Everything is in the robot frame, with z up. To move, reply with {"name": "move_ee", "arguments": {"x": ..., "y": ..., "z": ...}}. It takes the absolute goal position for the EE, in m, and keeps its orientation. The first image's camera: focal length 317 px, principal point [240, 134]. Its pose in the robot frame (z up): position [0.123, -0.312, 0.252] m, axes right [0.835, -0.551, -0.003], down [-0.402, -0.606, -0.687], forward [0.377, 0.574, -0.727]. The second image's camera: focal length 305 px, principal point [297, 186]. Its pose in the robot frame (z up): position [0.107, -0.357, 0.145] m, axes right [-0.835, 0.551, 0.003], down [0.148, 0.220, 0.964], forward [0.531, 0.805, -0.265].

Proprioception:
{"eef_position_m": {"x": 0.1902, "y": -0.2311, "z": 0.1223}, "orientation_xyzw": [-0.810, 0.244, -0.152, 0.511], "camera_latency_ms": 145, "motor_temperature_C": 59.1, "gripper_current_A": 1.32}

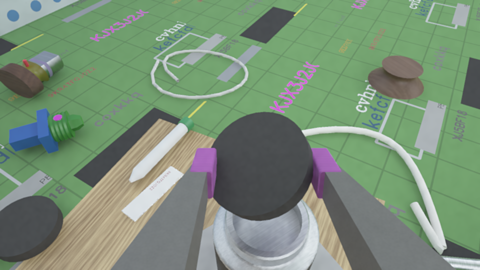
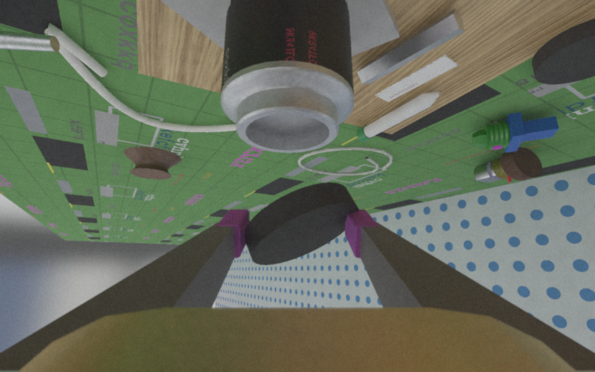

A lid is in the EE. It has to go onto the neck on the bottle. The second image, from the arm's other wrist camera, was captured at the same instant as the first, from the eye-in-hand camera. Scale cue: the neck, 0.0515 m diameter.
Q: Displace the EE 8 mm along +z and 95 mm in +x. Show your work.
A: Now at {"x": 0.1902, "y": -0.2311, "z": 0.1223}
Move by {"x": 0.0950, "y": 0.0000, "z": 0.0080}
x: 0.1902 + 0.0950 = 0.2852
y: -0.2311 + 0.0000 = -0.2311
z: 0.1223 + 0.0080 = 0.1303
=> {"name": "move_ee", "arguments": {"x": 0.2852, "y": -0.2311, "z": 0.1303}}
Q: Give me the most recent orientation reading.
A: [-0.810, 0.244, -0.152, 0.511]
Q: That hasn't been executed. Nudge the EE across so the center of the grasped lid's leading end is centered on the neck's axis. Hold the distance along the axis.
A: {"name": "move_ee", "arguments": {"x": 0.1910, "y": -0.2387, "z": 0.1223}}
